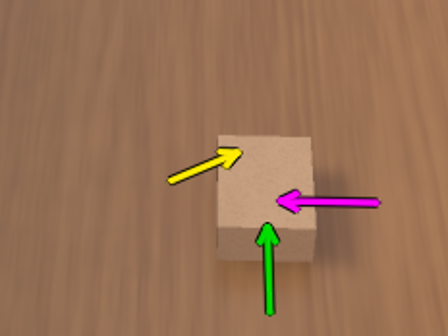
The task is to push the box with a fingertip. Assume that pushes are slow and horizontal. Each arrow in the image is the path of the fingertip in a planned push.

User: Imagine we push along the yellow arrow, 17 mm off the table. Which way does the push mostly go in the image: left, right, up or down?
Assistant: right

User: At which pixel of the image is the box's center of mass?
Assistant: (264, 197)

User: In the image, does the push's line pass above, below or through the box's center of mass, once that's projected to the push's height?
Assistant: Above it

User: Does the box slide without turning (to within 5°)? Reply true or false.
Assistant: false
